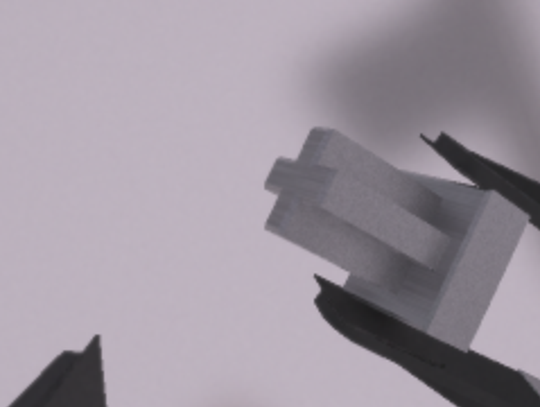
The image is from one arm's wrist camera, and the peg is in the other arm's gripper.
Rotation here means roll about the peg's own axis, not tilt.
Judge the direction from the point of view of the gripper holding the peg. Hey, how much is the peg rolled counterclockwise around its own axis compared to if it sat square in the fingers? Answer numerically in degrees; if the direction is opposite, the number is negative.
-20

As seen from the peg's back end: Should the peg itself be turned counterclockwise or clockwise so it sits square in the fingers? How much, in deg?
20° counterclockwise

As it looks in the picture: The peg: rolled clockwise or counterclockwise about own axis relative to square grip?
counterclockwise
